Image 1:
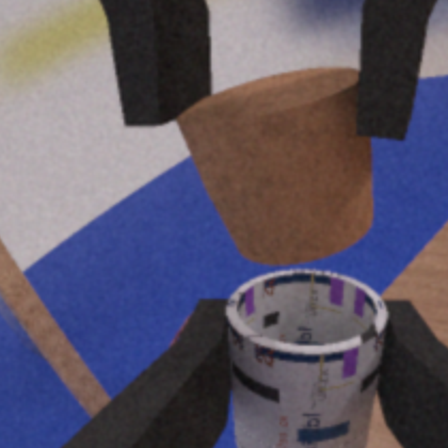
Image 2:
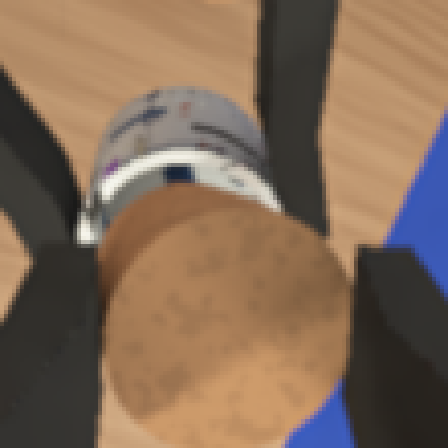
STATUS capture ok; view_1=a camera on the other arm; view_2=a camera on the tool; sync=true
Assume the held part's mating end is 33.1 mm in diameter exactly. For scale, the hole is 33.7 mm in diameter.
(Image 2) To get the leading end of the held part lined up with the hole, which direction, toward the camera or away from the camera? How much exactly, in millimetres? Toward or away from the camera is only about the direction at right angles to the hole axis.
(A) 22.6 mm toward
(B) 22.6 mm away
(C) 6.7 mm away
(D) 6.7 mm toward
C
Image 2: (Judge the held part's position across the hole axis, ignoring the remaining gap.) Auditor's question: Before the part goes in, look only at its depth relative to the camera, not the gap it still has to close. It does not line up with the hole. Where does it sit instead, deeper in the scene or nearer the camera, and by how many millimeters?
Nearer the camera, 6.7 mm
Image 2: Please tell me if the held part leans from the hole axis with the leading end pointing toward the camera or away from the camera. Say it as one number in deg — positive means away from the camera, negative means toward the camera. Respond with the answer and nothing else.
8.1
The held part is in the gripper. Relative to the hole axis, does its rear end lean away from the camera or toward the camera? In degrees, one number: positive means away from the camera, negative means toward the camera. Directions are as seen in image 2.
-8.1
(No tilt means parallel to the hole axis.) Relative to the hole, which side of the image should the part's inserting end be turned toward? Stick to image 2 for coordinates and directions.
Right
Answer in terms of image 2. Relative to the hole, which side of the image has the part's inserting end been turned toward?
Left
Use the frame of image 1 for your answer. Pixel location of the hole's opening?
[307, 305]
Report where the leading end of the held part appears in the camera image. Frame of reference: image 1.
[303, 227]
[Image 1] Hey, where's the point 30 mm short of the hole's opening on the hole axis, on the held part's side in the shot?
[311, 184]
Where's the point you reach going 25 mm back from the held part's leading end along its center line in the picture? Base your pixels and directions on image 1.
[273, 113]
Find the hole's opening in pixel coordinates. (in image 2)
[183, 248]
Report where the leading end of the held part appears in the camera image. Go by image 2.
[183, 270]
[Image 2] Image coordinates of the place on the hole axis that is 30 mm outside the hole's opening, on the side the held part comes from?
[184, 329]
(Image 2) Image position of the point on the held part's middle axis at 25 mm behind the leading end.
[225, 325]
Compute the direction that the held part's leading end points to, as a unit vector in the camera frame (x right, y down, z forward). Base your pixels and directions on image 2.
[-0.24, -0.39, 0.89]
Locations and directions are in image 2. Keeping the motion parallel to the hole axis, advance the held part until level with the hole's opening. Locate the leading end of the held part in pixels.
[182, 214]
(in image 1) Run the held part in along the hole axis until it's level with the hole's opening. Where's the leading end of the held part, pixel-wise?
[301, 319]
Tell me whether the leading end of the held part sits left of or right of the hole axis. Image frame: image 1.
left
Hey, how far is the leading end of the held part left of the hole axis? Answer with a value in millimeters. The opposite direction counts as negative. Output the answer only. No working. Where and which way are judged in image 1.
1.3
